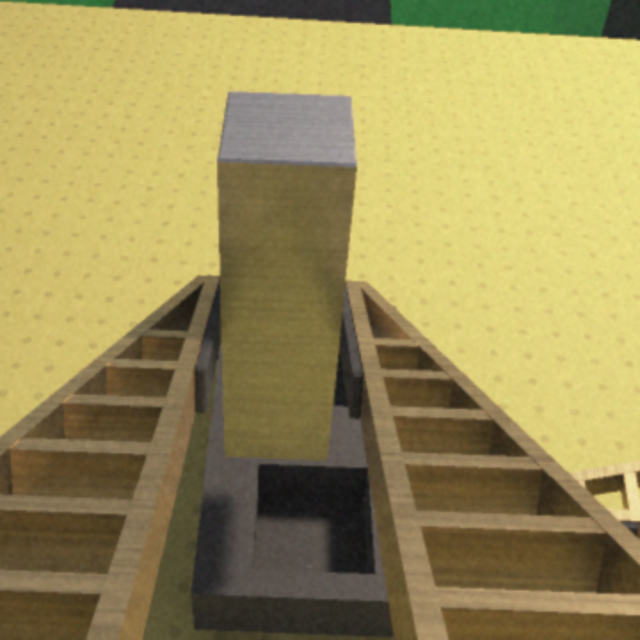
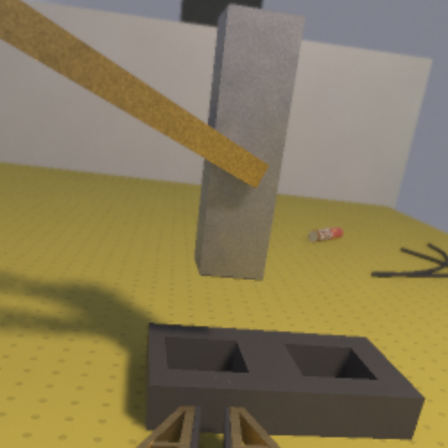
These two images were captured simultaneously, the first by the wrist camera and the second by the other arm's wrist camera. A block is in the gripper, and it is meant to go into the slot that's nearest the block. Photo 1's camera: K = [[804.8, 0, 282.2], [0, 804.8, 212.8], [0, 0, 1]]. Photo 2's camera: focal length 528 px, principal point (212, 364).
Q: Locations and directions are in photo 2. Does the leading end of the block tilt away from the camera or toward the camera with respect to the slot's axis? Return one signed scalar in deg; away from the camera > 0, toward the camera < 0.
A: 0
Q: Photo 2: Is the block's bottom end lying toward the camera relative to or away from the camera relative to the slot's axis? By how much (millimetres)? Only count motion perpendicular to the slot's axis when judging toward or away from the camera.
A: Away, 9.9 mm
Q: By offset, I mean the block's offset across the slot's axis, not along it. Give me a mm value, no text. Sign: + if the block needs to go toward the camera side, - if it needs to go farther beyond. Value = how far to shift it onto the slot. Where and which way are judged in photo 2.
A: 9.9
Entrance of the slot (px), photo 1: (313, 515)
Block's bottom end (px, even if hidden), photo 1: (277, 418)
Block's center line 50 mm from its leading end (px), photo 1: (284, 238)
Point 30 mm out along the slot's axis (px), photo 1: (321, 434)
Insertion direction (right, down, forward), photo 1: [-0.03, 0.79, 0.61]
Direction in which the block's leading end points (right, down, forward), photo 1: [-0.03, 0.79, 0.61]
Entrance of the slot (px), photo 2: (204, 353)
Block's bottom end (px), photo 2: (226, 269)
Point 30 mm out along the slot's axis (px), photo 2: (214, 268)
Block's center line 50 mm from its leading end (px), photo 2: (248, 107)
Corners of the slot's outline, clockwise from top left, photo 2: (164, 336), (236, 340), (249, 373), (167, 368)
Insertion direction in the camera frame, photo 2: [-0.12, 0.90, 0.42]
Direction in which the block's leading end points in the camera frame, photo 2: [-0.12, 0.90, 0.42]
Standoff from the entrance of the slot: 27.7 mm
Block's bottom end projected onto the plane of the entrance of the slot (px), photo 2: (217, 344)
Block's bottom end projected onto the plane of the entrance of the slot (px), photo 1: (274, 492)
